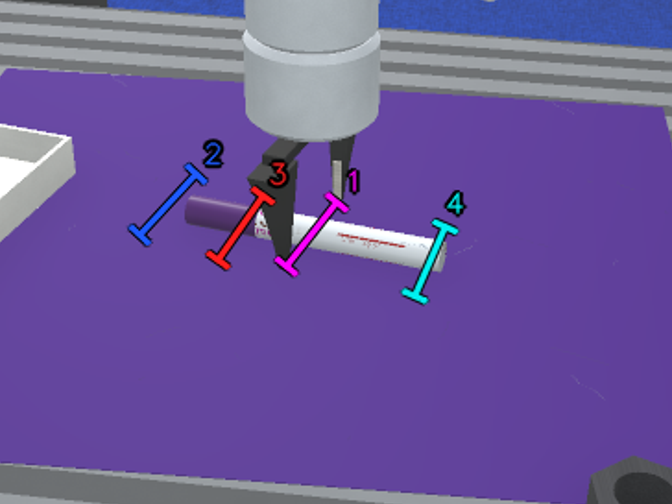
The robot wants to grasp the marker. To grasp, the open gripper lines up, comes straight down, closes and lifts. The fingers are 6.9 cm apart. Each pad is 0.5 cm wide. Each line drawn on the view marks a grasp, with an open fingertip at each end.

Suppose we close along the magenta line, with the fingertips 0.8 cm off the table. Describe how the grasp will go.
It's held firmly, and lifts cleanly.
